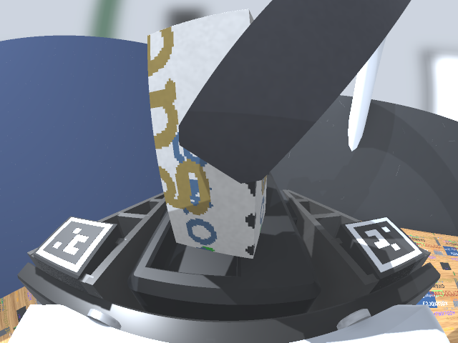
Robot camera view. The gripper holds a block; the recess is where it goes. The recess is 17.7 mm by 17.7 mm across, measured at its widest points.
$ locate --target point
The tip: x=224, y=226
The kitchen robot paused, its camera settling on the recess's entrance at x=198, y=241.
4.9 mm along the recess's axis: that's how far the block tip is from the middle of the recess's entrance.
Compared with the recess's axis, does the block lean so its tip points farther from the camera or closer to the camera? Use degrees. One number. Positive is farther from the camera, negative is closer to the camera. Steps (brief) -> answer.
If it were straight, the block would be seen about 53° from end-on
It's seen about 52° from end-on
Its tail end leans 53 - 52 = 1° closer to the camera, so its tip points farther from the camera
So: +1
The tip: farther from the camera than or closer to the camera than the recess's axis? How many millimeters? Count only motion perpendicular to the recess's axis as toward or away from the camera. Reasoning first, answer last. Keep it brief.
Tip at x=224, y=226, recess at x=198, y=241
Gap along the axis ≈ 4.9 mm
Pushed straight in, it lands at x=225, y=243
Its miss has a component of 3.5 px closer to the camera
Scale that way ≈ 2.91 px/mm
Offset = 3.5 / 2.91 = 1.2 mm
So: closer, 1.2 mm
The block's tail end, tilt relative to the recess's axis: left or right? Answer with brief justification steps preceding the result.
Tip at x=224, y=226
30 mm back along its center line: x=214, y=70
If it were straight, that would be at x=223, y=70
The difference has a component of 9.2 px left
At about 6.13 px/mm, that's 9.2 / 6.13 = 1.5 mm
Its tail end leans asin(1.5 / 30) = 3° that way, so its tip points right
So: left
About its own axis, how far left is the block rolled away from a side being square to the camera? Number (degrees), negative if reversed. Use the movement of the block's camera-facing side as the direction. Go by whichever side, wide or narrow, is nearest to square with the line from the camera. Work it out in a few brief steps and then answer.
Across its tip, its midline runs from x=193, y=221 to x=260, y=231
Square to the camera, that would run from x=189, y=228 to x=259, y=223
So it's rolled about 21° left
So: +21
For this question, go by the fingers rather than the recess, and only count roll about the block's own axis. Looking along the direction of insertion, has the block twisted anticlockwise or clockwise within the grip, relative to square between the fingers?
clockwise
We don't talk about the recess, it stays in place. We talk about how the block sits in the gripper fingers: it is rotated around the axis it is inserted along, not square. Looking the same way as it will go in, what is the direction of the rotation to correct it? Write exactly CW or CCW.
CCW
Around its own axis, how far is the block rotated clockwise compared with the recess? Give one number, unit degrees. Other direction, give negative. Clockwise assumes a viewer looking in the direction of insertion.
+15
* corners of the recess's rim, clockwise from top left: x=173, y=218, x=237, y=221, x=237, y=274, x=149, y=265
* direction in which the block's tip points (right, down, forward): [0.05, 0.93, 0.36]
